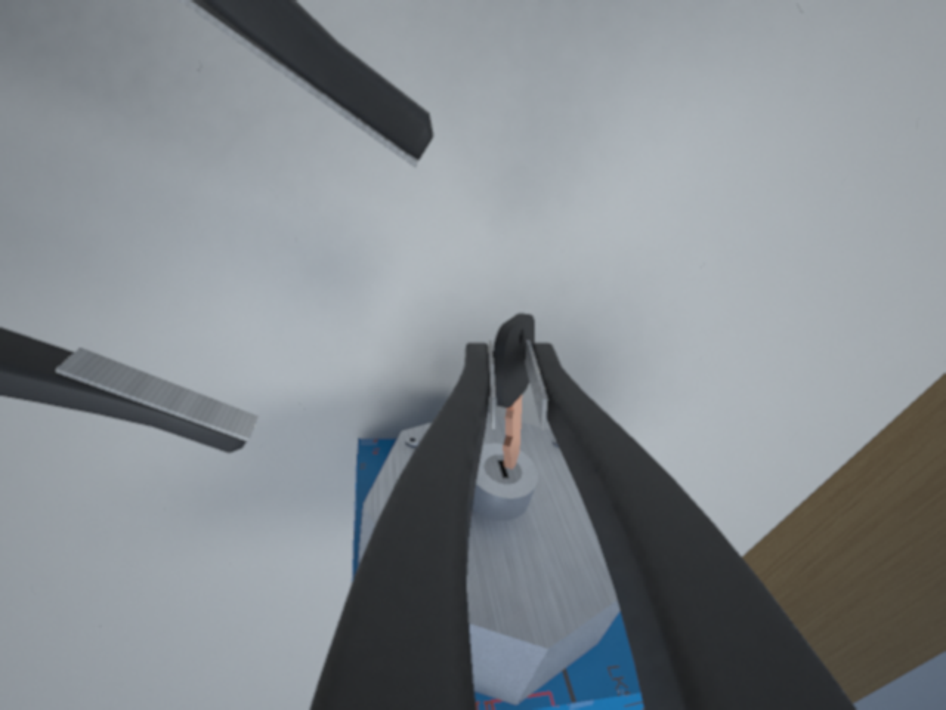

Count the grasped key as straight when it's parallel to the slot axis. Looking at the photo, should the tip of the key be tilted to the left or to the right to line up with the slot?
To the left.

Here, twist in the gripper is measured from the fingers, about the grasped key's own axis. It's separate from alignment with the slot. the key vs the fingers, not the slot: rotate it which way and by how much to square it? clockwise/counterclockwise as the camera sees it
counterclockwise, 26°

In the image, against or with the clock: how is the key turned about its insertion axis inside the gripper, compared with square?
with the clock

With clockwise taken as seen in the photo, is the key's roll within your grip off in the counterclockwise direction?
No

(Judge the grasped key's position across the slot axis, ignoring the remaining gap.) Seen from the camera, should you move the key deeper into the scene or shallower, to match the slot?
Deeper

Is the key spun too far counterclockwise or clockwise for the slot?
Clockwise

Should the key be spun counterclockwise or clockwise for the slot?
Counterclockwise

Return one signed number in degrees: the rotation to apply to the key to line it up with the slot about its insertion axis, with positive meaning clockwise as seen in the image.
-38

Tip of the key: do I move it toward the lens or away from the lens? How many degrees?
Away from the lens, 8°

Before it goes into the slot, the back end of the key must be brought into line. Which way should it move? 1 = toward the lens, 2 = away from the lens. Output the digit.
1
